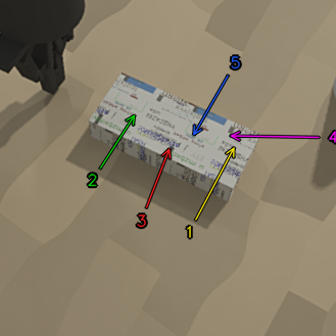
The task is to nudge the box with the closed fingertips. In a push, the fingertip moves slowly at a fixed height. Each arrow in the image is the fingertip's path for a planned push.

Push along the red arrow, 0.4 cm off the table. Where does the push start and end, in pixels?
From (146, 207) to (169, 149)

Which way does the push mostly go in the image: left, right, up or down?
up

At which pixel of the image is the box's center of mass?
(173, 135)

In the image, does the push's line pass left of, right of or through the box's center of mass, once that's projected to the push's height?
Through it

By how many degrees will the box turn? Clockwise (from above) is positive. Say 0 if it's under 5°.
0
